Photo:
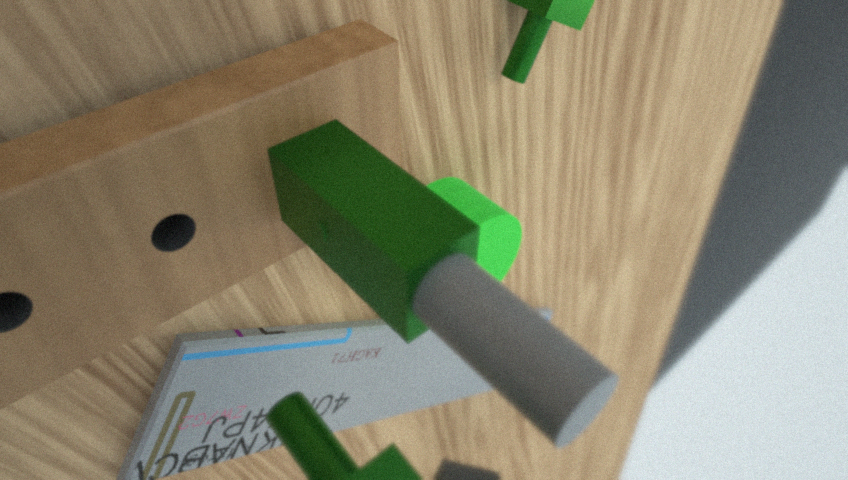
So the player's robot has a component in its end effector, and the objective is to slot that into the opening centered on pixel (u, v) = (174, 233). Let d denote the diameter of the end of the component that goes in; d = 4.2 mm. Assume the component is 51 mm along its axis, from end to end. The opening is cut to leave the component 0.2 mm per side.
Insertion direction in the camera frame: [-0.65, -0.53, 0.54]
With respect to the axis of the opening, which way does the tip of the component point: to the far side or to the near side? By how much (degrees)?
9 degrees to the near side
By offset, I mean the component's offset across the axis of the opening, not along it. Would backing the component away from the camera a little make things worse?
Yes
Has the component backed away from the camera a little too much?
Yes
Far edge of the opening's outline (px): (183, 245)
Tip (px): (284, 406)
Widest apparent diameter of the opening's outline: 45 px
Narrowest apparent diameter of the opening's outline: 33 px
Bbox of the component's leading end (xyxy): [264, 390, 302, 422]
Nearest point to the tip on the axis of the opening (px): (274, 355)
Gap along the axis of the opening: 20.1 mm
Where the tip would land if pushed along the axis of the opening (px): (189, 285)
